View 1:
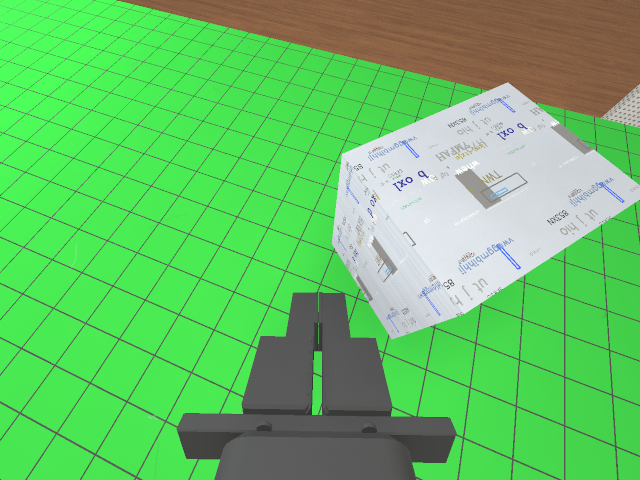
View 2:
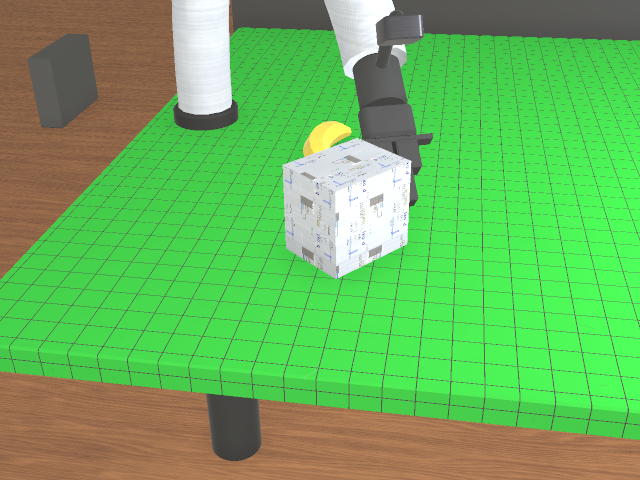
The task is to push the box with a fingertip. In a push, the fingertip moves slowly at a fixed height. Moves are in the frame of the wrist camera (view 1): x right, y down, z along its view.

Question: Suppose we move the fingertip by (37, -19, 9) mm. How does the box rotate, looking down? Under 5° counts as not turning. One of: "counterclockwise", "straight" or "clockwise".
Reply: straight

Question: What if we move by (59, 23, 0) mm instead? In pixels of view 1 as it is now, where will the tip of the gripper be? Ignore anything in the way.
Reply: (417, 344)
